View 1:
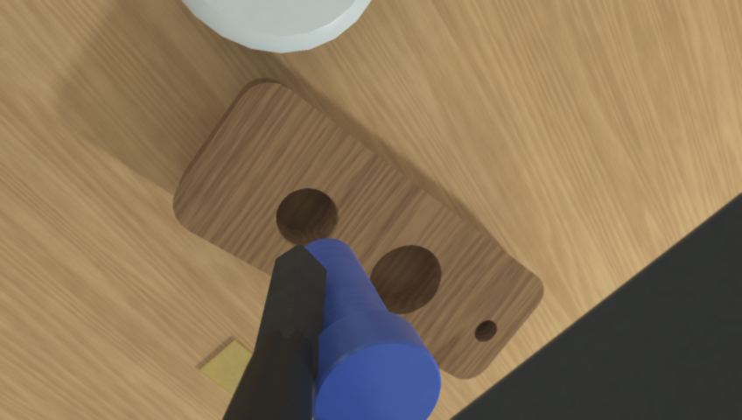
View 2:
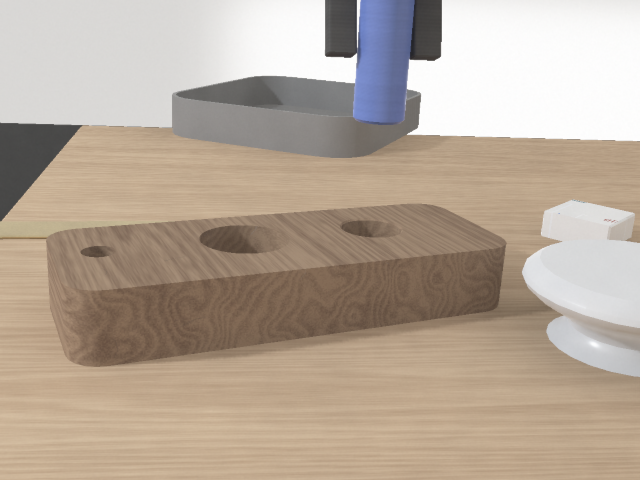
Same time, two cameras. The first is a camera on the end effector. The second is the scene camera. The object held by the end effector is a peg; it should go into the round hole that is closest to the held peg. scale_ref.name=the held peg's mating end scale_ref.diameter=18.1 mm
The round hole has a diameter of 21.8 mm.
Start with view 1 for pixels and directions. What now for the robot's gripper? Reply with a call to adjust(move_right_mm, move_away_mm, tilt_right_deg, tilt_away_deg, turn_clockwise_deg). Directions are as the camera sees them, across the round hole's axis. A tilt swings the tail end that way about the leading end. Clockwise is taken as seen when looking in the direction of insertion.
adjust(0.8, -0.4, 0, 0, 0)
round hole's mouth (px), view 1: (307, 218)
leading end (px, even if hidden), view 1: (324, 266)
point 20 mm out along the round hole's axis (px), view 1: (316, 239)
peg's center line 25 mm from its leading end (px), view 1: (343, 313)
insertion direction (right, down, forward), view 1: [-0.27, -0.32, 0.91]
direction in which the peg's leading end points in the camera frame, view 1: [-0.27, -0.32, 0.91]
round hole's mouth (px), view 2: (371, 227)
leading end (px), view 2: (378, 120)
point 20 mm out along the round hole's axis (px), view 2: (375, 174)
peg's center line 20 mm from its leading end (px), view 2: (382, 62)
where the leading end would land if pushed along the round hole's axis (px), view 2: (370, 226)
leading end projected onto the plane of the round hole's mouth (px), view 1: (305, 219)
